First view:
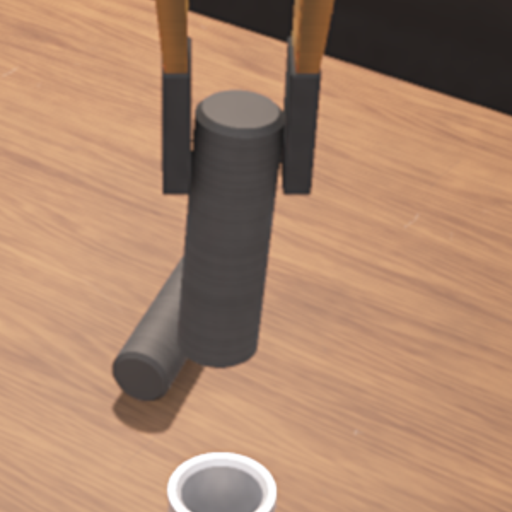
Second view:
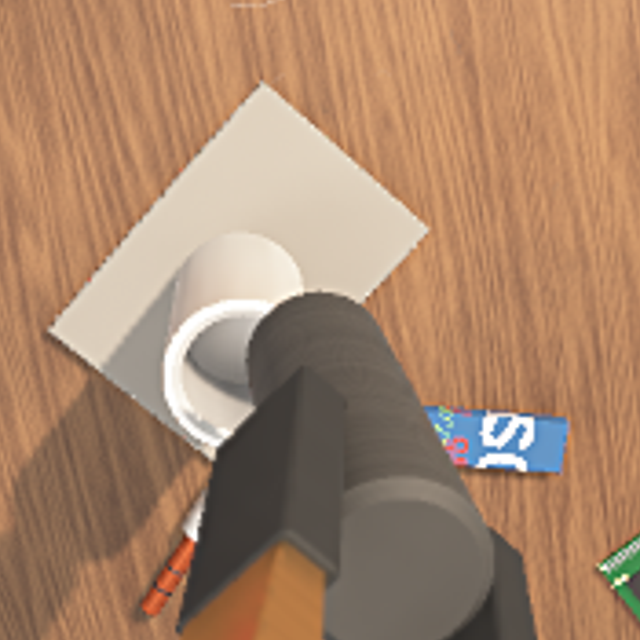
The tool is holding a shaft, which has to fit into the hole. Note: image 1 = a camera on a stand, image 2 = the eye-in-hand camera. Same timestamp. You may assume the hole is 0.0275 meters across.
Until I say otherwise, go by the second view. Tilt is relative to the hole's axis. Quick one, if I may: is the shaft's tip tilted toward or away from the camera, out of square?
Toward
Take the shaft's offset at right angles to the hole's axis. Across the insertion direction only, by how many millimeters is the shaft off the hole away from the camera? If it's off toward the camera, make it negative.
-15.8 mm
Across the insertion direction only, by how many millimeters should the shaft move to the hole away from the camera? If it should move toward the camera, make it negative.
+15.8 mm
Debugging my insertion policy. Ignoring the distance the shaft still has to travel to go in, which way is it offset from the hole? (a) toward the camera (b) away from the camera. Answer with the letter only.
a
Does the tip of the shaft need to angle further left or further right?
Further right
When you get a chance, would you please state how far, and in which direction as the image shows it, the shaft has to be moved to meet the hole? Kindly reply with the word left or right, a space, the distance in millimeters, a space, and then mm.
left 15.3 mm
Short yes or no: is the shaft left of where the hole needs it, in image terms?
No
